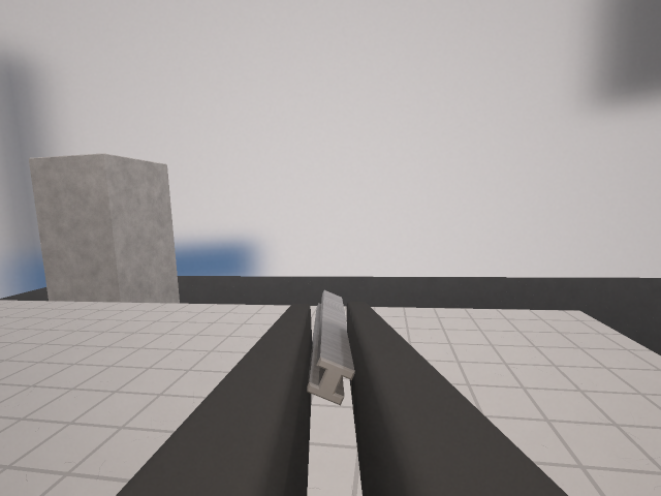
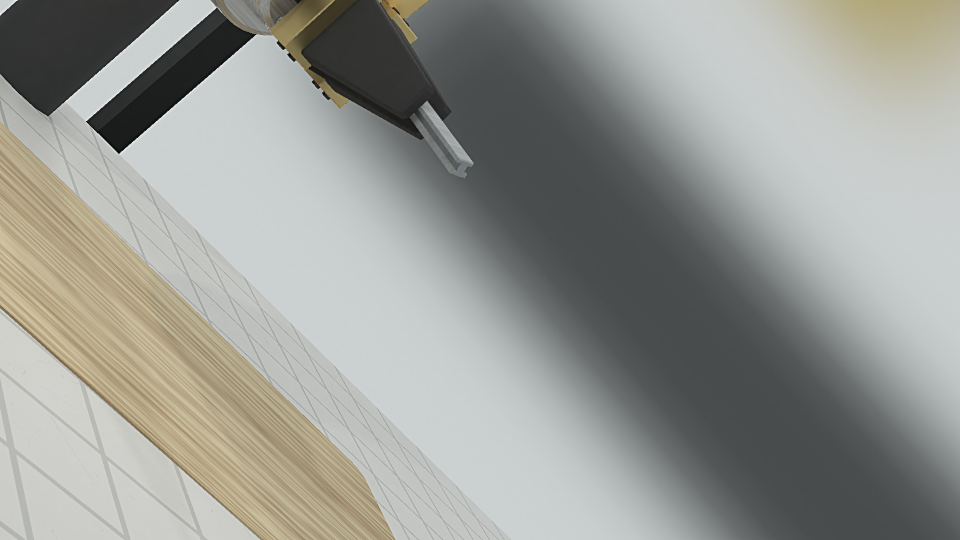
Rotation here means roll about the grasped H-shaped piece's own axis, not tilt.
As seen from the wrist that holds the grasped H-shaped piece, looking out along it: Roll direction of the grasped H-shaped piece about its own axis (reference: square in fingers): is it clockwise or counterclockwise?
clockwise
